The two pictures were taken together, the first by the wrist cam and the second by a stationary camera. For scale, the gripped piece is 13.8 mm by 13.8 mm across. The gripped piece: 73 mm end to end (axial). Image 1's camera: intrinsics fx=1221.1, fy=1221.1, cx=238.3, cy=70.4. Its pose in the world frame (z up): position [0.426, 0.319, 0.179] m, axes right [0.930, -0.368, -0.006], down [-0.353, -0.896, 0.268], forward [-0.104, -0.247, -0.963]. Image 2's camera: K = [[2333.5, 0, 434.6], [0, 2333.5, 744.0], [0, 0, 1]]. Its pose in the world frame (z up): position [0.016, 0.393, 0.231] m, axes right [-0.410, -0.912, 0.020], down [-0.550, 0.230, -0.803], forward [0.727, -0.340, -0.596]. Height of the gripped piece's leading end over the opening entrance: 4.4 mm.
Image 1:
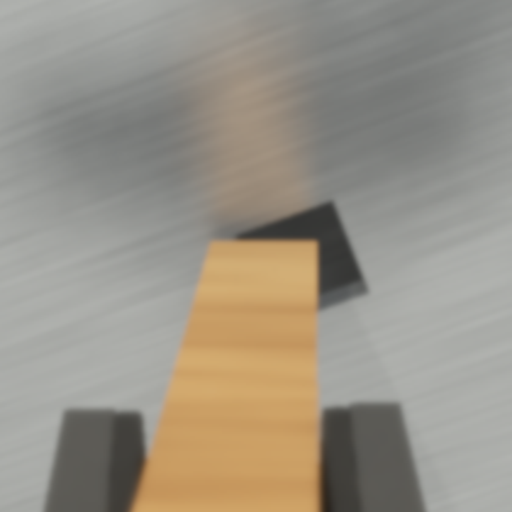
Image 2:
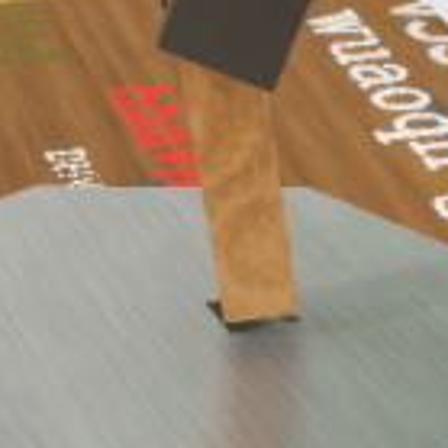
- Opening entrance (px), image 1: [300, 265]
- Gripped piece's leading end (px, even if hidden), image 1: [264, 290]
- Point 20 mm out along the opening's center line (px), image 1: [308, 336]
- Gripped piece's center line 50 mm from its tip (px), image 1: [242, 470]
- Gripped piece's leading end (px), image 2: [260, 302]
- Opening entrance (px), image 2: [252, 311]
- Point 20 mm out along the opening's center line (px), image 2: [250, 215]
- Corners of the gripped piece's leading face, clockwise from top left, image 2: [227, 290], [293, 282], [294, 314], [227, 322]
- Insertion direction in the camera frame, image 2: [-0.02, 0.80, 0.60]
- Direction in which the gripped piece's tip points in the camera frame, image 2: [0.10, 0.76, 0.64]
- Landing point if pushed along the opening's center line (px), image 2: [261, 323]
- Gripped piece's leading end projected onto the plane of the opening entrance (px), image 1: [263, 276]
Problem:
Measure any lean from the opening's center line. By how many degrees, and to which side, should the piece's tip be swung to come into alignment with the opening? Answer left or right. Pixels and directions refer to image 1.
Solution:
3 degrees, left
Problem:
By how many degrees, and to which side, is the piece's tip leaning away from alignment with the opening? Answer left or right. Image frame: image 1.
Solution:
3 degrees, right
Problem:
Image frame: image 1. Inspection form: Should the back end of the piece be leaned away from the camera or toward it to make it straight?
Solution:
The back end should be leaned 7° away from the camera.
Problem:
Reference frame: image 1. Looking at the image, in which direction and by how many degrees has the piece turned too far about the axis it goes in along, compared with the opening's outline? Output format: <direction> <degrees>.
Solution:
clockwise 21
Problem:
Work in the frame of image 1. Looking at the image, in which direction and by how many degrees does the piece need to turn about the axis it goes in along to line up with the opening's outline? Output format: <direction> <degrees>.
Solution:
counterclockwise 21
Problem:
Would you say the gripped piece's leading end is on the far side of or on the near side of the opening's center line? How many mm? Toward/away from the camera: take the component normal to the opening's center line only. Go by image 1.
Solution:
Far side, 1 mm
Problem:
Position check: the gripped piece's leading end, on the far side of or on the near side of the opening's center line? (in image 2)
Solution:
Near side
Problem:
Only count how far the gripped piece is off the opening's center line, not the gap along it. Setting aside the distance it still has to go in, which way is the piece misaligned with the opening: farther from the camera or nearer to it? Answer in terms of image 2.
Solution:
Nearer
